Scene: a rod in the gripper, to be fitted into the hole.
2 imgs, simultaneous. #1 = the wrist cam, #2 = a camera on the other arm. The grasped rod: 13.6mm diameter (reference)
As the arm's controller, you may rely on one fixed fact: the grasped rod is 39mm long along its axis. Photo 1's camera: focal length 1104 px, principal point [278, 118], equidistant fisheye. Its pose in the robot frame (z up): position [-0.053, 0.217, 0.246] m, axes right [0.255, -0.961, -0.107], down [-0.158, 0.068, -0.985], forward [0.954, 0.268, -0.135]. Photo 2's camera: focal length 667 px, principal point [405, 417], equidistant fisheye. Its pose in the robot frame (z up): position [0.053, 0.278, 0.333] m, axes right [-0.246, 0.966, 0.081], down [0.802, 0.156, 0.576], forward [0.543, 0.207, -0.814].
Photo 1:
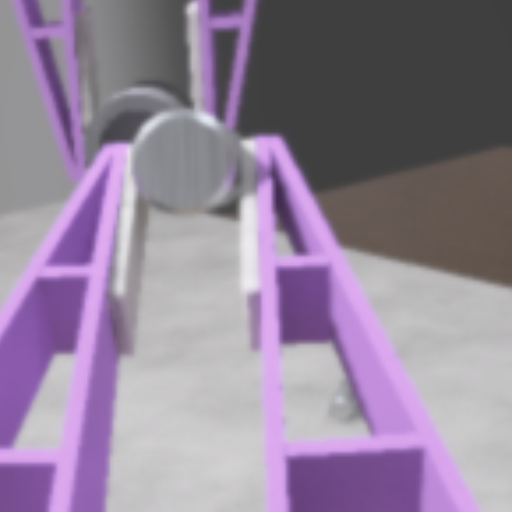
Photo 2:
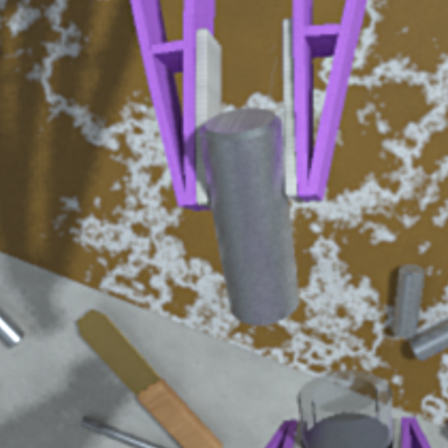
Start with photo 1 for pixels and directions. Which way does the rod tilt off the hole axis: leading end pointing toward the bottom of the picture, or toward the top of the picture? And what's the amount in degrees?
11 degrees down

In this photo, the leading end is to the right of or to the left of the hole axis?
Right

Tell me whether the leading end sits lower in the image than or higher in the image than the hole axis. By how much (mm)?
1 mm higher

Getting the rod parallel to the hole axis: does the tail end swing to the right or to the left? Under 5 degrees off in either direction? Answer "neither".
neither

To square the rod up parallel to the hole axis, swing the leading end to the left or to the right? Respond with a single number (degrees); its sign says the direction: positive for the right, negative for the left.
-2

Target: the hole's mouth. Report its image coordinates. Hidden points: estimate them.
[136, 147]

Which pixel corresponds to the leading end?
[209, 164]

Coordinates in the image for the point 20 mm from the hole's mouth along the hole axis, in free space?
[121, 168]

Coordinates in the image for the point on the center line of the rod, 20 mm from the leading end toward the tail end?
[196, 163]

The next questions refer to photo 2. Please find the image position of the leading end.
[265, 307]

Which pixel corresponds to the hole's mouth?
[344, 394]

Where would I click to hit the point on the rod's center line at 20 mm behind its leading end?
[252, 217]

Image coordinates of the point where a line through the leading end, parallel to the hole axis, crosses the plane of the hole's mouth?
[276, 396]

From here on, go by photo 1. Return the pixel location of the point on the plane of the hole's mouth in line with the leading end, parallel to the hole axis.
[216, 143]
